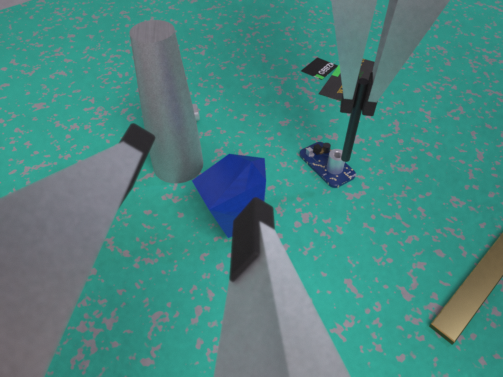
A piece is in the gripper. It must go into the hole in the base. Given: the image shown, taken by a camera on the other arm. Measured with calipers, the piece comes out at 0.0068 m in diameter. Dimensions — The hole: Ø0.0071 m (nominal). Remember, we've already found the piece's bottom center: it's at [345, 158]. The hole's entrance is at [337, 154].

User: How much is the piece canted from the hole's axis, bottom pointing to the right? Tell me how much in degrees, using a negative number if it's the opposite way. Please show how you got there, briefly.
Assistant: Bottom at [345, 158]
50 mm back along its center line: [357, 107]
If it were straight, that would be at [358, 105]
The difference has a component of 0.8 px to the left
At about 1.53 px/mm, that's 0.8 / 1.53 = 0.5 mm
Its top leans asin(0.5 / 50) = 1° that way, so its bottom points to the right
=> 1

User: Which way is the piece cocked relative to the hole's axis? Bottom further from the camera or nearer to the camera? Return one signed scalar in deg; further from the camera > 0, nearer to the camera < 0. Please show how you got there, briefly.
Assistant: Bottom at [345, 158]
50 mm back along its center line: [357, 107]
If it were straight, that would be at [358, 105]
The difference has a component of 1.8 px nearer to the camera
At about 0.92 px/mm, that's 1.8 / 0.92 = 2.0 mm
Its top leans asin(2.0 / 50) = 2° that way, so its bottom points further from the camera
=> 2

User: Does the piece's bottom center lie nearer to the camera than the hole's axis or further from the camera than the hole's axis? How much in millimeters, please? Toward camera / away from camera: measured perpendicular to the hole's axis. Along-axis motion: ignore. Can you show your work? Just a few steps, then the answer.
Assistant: Bottom at [345, 158], hole at [337, 154]
Gap along the axis ≈ 15.7 mm
Pushed straight in, it lands at [342, 172]
Its miss has a component of 16.6 px nearer to the camera
Scale that way ≈ 0.87 px/mm
Offset = 16.6 / 0.87 = 19.1 mm
=> 19.1 mm nearer
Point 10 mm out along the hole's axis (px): [339, 145]
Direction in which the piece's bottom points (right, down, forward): [0.02, 0.63, 0.78]
